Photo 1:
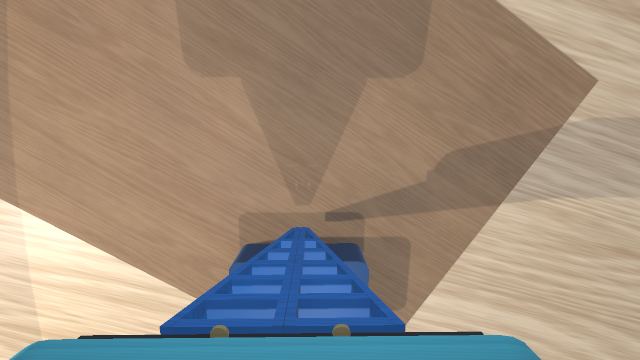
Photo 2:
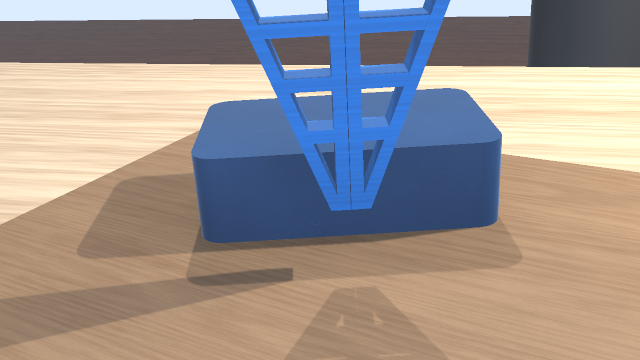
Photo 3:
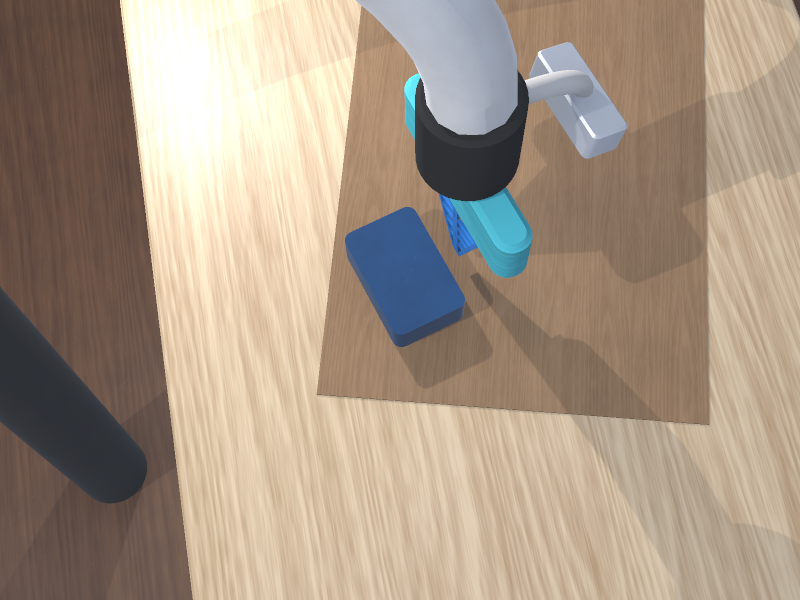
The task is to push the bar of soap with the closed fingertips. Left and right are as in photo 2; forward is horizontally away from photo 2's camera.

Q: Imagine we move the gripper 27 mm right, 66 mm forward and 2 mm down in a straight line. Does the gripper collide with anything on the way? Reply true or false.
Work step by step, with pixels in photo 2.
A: Path of the gripper's tip: (350, 204) to (421, 127)
Height above the table: 17 mm to 15 mm
After 15 mm, a finger hits the bar of soap at (379, 148).
Answer: true
